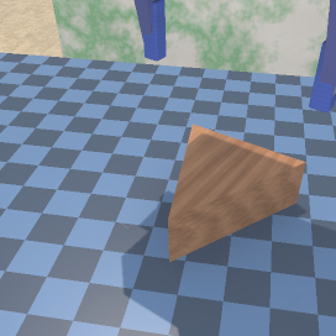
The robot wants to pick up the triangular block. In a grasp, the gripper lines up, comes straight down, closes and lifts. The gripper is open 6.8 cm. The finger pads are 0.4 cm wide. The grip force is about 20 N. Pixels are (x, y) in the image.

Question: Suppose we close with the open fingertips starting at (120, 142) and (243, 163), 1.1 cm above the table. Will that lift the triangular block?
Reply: No
